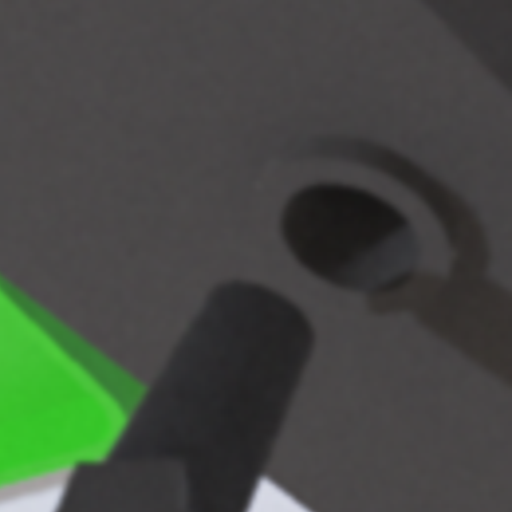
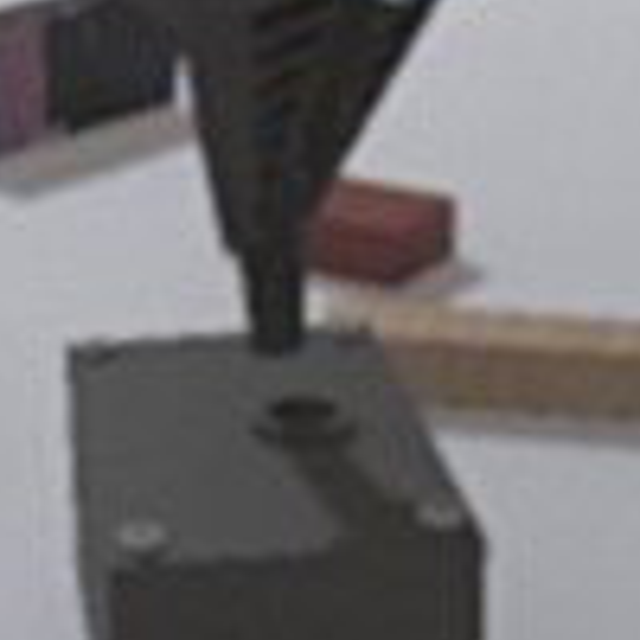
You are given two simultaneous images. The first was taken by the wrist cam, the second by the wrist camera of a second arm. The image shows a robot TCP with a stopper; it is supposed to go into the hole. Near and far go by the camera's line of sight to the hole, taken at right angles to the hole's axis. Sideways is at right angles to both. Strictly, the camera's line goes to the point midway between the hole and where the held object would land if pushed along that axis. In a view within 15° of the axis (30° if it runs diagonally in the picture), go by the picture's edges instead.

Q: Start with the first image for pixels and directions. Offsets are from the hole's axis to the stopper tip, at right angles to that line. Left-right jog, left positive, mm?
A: -4 mm

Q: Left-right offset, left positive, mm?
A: 4 mm

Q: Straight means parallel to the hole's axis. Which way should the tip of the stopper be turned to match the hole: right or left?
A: Left

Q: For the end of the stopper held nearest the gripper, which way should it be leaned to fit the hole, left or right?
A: right

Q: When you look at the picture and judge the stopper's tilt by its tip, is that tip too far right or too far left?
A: The tip is too far right.

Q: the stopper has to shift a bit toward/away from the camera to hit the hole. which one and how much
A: toward, 2 mm

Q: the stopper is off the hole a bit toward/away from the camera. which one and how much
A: away, 2 mm
